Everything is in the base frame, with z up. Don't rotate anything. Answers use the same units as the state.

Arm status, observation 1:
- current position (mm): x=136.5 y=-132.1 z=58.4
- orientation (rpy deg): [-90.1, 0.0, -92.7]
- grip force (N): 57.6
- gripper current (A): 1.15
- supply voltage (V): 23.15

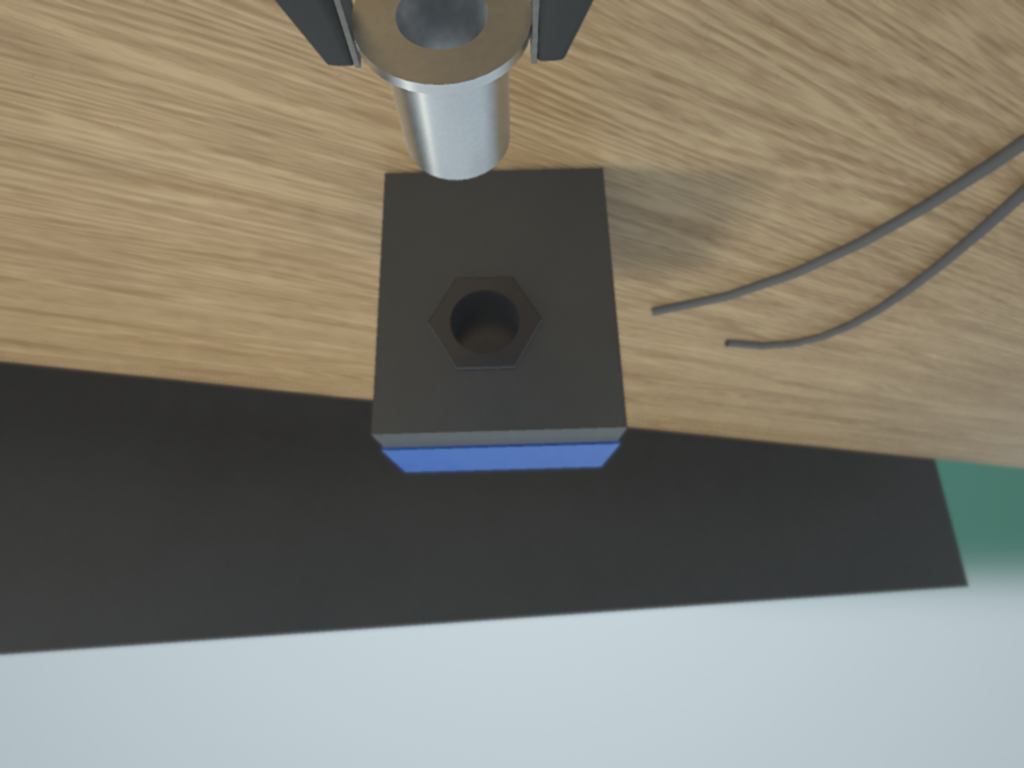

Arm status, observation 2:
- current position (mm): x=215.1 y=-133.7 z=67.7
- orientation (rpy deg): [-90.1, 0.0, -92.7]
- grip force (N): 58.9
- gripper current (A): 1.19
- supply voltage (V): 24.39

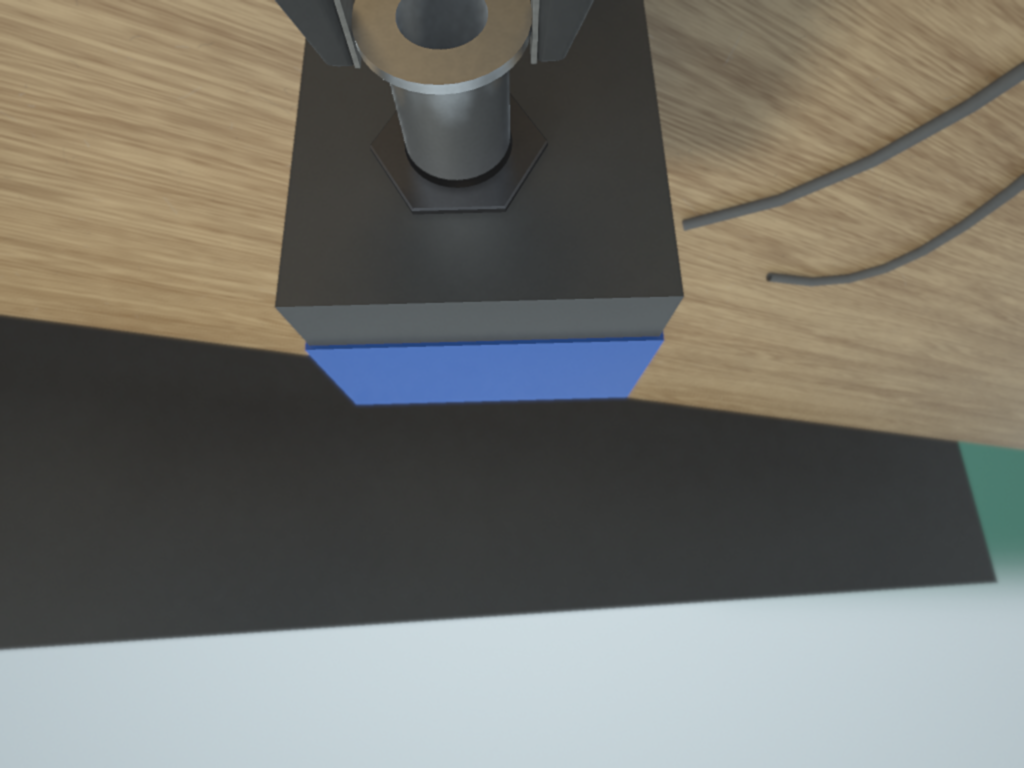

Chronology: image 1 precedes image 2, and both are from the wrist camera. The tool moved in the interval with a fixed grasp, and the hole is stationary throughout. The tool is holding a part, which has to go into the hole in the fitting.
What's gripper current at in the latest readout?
1.19 A
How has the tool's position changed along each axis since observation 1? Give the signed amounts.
x=78.6 y=-1.6 z=9.3
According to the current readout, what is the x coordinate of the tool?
215.1
